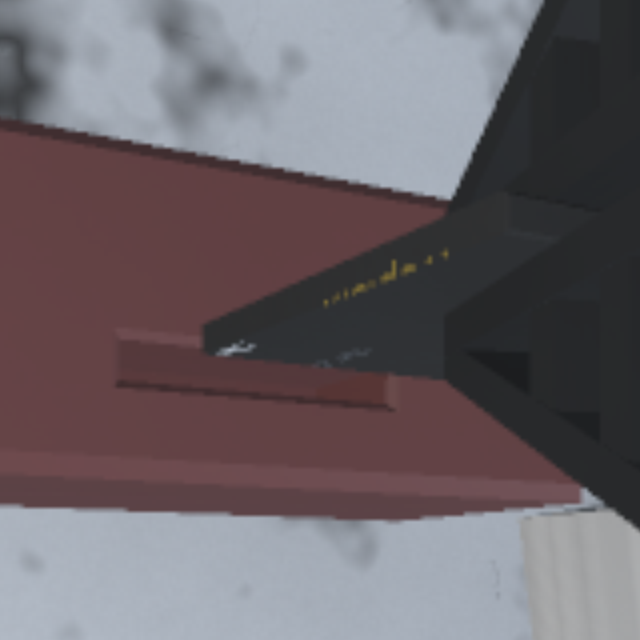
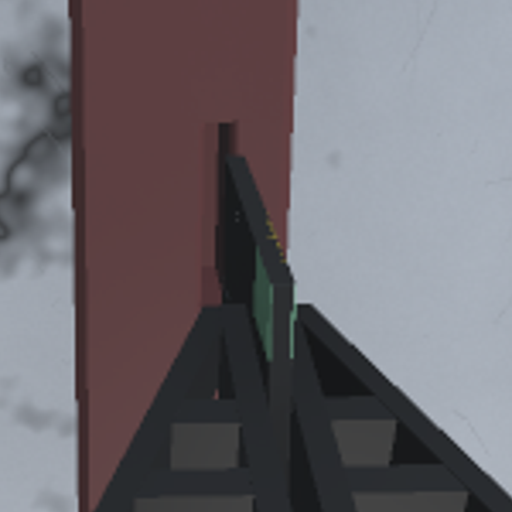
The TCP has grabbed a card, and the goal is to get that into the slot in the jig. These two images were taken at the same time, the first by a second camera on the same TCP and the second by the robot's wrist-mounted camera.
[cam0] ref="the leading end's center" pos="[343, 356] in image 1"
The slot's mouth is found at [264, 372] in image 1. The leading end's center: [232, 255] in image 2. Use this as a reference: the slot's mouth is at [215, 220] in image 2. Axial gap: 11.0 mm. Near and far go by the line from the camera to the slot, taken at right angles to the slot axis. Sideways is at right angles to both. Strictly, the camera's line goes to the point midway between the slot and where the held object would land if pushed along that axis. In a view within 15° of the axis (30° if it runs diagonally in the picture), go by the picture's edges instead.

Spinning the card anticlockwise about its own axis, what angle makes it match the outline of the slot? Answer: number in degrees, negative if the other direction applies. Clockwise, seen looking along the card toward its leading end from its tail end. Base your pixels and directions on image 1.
-0.2
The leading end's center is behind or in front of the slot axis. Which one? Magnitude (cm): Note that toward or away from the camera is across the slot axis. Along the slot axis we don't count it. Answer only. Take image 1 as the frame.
Behind, 0.06 cm
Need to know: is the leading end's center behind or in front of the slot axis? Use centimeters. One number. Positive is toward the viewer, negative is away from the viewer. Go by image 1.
-0.06
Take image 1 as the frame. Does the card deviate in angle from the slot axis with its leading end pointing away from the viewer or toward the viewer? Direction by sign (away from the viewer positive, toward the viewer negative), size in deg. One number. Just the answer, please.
-1.9
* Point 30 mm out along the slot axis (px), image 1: [496, 292]
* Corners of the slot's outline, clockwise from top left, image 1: [122, 337], [391, 365], [391, 403], [122, 379]
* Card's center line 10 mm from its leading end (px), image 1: [425, 329]
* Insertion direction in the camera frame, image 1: [-0.46, 0.00, 0.89]
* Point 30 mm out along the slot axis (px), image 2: [252, 351]
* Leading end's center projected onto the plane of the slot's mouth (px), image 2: [220, 214]
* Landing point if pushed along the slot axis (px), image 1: [272, 379]
